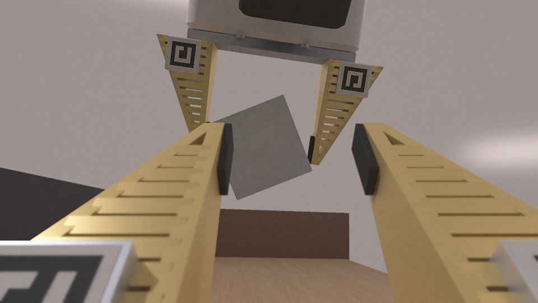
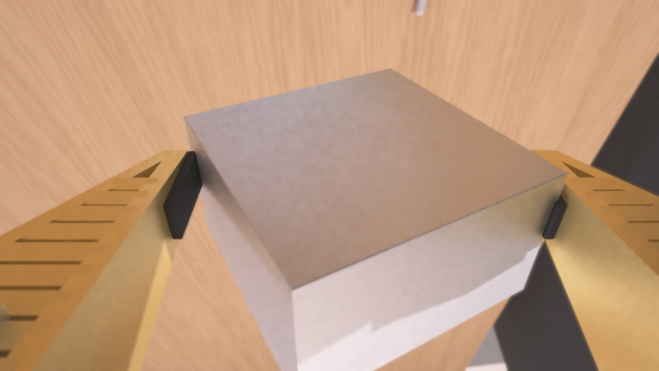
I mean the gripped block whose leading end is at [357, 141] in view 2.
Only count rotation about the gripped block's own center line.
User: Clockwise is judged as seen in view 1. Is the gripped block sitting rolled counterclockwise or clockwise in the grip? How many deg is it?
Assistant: 29° counterclockwise

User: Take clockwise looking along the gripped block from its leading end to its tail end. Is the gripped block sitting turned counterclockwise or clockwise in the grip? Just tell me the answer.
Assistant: Counterclockwise

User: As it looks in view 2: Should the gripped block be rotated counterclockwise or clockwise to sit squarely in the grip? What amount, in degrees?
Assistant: 29° clockwise

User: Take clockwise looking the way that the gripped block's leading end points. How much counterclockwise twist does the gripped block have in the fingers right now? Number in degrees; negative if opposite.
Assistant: -29
